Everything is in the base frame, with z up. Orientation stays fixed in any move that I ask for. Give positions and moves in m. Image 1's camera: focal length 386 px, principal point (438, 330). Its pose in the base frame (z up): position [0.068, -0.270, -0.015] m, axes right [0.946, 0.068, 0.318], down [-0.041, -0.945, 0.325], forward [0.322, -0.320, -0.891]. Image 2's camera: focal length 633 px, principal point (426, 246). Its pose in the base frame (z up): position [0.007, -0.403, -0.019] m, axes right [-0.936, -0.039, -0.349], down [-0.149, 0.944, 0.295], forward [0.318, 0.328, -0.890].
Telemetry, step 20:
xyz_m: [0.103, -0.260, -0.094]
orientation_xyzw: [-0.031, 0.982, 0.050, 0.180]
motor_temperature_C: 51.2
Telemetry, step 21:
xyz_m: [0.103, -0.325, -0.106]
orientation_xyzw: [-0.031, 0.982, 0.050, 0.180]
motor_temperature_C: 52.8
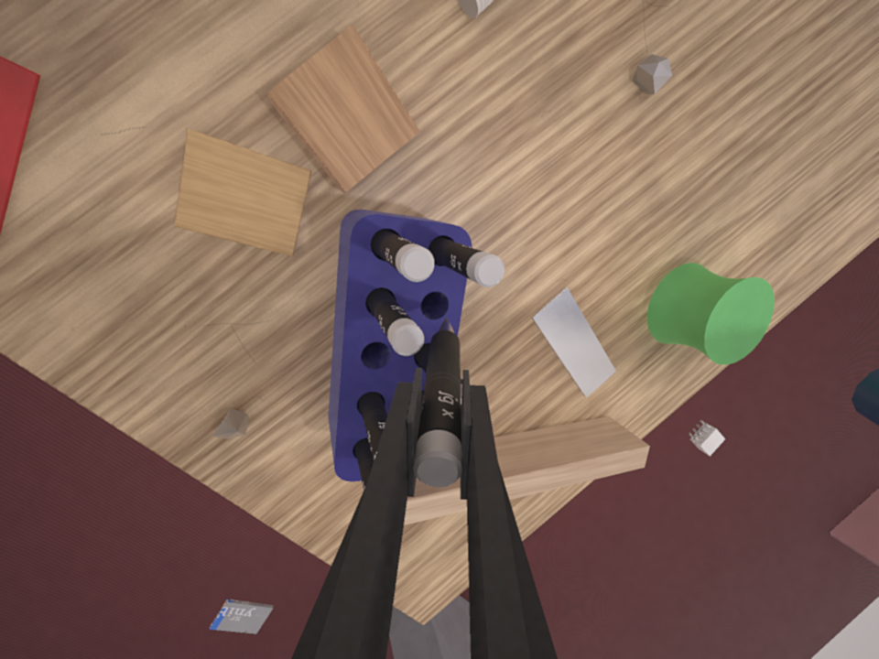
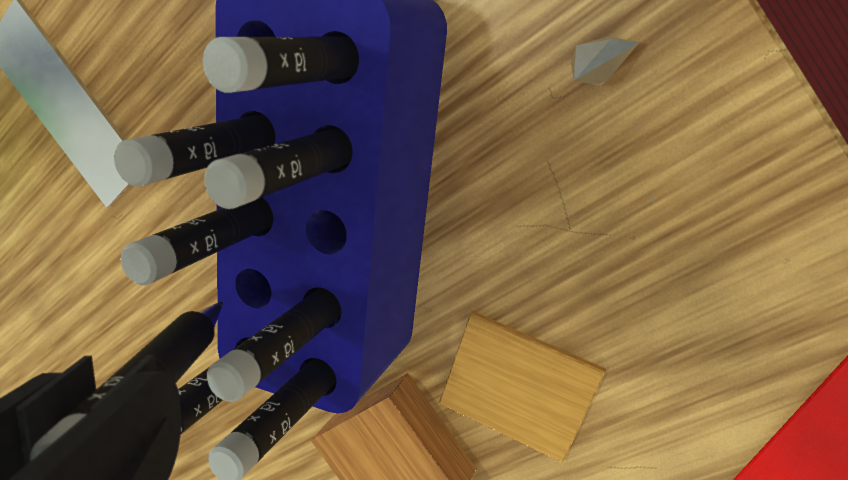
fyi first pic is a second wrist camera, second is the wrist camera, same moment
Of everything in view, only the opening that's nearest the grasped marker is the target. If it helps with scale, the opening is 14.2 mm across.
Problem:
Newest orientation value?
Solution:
[-0.031, 0.982, 0.050, 0.180]

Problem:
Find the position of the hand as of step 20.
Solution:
[0.103, -0.260, -0.094]

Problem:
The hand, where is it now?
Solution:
[0.103, -0.325, -0.106]

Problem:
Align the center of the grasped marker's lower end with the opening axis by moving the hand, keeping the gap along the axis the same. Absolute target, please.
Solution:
[0.103, -0.324, -0.106]
